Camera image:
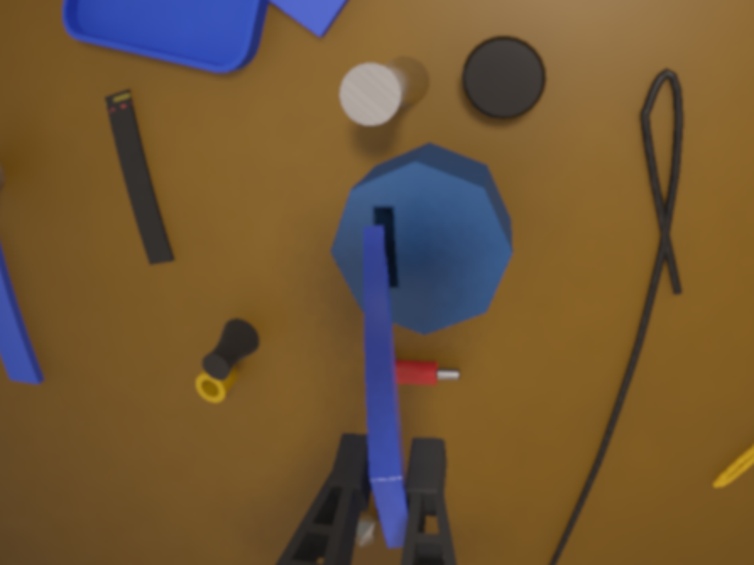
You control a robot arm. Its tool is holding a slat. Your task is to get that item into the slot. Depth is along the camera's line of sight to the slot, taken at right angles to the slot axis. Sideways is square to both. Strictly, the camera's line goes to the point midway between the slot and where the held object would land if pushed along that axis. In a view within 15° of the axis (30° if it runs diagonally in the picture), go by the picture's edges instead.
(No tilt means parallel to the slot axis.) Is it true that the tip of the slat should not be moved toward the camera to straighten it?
Yes
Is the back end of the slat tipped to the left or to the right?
right
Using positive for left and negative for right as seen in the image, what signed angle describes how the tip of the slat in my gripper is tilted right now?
17°
